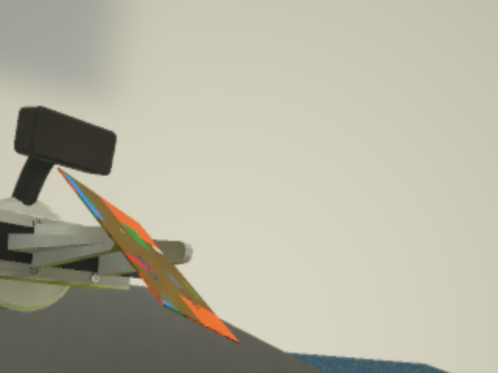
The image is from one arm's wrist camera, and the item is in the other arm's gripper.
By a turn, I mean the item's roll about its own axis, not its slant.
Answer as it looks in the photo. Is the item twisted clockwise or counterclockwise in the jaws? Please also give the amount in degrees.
Clockwise, 20°
